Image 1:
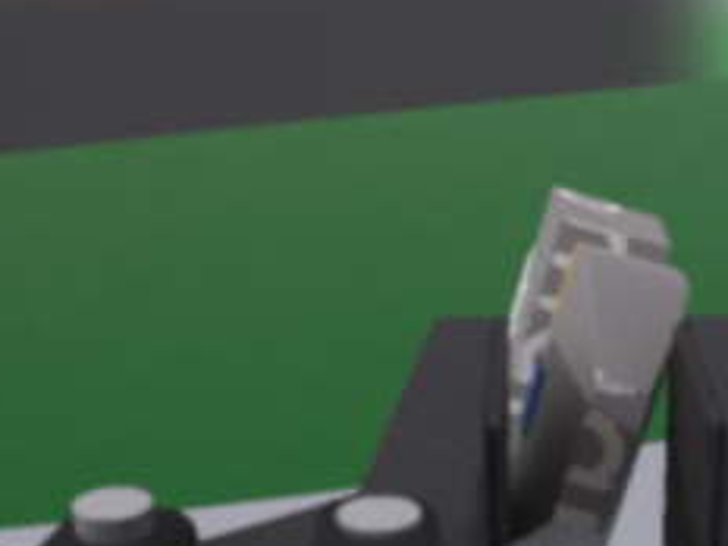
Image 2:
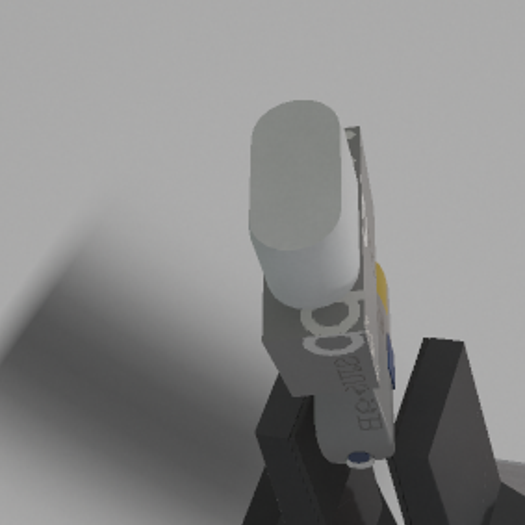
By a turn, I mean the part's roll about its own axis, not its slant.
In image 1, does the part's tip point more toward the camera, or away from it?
away

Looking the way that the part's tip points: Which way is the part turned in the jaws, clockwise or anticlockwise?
clockwise

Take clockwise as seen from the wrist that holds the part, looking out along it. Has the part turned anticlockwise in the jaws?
no

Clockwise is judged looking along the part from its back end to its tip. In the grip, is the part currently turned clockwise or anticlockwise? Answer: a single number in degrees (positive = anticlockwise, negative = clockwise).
-17

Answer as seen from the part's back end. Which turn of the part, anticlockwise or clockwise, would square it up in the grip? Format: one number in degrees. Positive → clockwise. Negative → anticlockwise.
-17

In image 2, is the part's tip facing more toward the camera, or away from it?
toward
